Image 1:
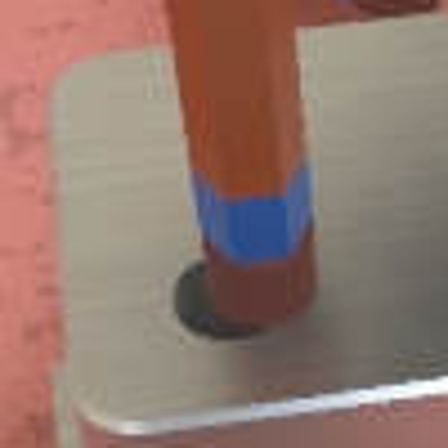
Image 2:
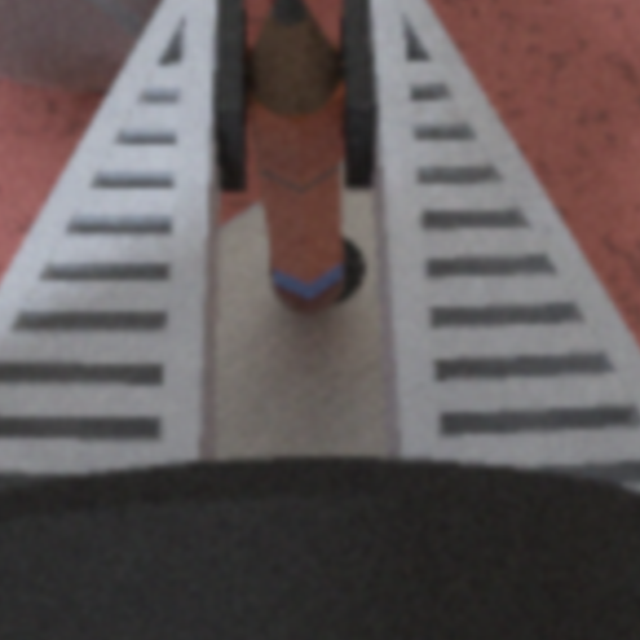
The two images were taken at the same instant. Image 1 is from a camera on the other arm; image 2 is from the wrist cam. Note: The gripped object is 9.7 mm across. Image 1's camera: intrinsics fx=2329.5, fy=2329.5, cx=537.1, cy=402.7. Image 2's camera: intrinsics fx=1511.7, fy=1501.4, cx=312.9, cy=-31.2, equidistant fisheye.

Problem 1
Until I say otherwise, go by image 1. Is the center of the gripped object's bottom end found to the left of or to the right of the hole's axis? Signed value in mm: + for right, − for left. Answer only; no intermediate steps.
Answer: 3.1
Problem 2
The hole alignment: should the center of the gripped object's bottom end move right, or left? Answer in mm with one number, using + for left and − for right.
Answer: 3.1
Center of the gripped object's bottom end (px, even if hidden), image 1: [264, 291]
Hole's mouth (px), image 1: [229, 295]
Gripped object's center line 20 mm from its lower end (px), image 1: [245, 135]
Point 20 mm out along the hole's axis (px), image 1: [207, 140]
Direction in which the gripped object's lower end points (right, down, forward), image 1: [-0.02, 0.60, 0.80]
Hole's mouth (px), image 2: [327, 268]
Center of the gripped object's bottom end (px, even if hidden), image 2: [307, 280]
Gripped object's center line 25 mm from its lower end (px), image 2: [304, 228]
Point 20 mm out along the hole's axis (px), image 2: [326, 226]
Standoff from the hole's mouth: 0.2 mm
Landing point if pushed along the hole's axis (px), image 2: [307, 280]
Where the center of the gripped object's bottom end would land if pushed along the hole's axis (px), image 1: [264, 292]
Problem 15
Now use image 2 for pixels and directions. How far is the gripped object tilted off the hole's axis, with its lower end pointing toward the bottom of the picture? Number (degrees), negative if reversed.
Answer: 0
